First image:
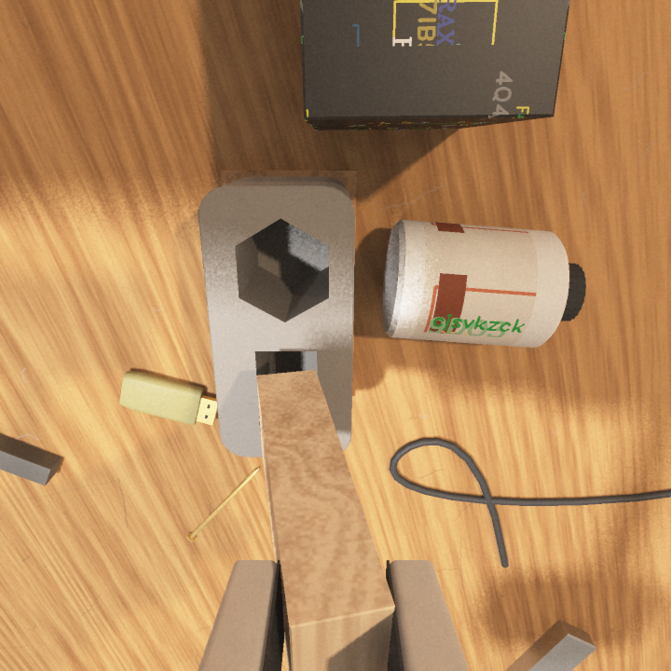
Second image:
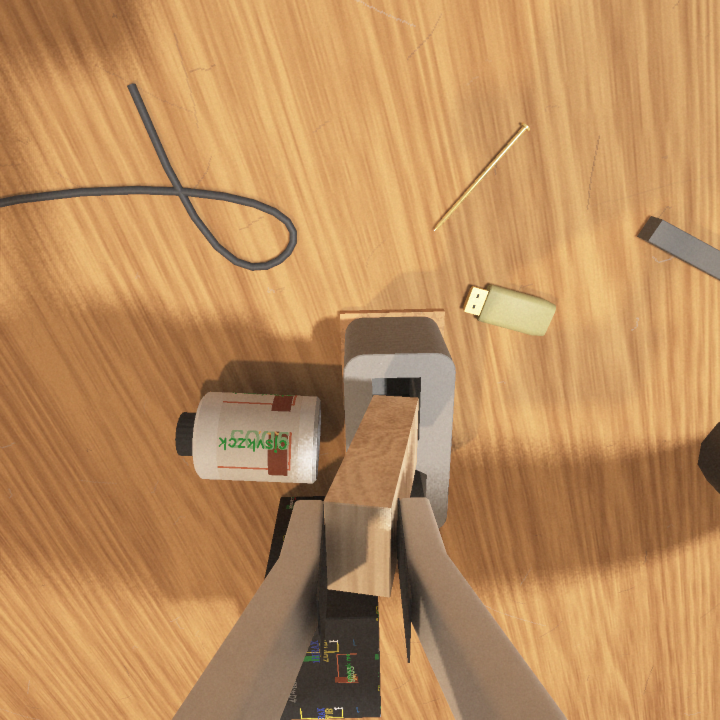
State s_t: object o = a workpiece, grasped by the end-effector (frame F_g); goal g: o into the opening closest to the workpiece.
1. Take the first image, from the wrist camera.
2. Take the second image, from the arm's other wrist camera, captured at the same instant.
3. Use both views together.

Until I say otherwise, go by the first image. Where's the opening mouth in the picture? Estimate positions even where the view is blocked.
[287, 393]
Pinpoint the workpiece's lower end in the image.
[287, 410]
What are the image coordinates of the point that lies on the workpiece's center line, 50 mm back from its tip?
[311, 520]
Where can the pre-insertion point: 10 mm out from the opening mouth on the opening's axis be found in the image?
[285, 406]
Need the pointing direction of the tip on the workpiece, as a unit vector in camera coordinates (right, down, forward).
[-0.20, -0.46, 0.86]
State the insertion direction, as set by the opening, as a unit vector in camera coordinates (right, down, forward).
[0.00, -0.37, 0.93]
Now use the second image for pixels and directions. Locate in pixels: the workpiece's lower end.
[395, 428]
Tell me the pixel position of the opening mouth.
[396, 410]
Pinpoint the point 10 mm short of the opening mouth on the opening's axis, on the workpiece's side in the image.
[397, 420]
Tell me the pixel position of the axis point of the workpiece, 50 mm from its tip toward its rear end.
[377, 485]
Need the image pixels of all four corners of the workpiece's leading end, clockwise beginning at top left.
[373, 394], [418, 397], [416, 461], [374, 457]
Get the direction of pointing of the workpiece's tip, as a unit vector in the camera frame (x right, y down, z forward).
[0.20, -0.31, 0.93]
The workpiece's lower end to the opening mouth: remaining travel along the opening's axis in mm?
15 mm
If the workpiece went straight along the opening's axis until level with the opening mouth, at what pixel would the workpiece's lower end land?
[393, 412]
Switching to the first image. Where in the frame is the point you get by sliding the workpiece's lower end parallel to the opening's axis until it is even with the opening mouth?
[291, 390]
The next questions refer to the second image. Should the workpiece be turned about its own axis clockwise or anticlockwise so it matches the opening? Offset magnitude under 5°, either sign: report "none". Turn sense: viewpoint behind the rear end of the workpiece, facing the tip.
none
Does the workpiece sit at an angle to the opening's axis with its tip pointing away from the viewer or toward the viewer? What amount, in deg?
away, 8°
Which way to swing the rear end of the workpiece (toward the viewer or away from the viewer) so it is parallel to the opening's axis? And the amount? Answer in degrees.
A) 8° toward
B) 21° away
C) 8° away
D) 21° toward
C
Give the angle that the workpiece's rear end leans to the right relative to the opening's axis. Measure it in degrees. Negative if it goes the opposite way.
-11
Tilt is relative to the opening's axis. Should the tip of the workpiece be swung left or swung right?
It should be swung left.
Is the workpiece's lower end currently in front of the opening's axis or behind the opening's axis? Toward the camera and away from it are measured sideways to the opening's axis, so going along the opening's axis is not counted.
behind
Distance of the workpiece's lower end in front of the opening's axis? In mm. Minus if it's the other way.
-1
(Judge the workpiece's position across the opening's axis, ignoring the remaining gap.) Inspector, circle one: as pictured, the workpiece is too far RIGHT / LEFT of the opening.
Left
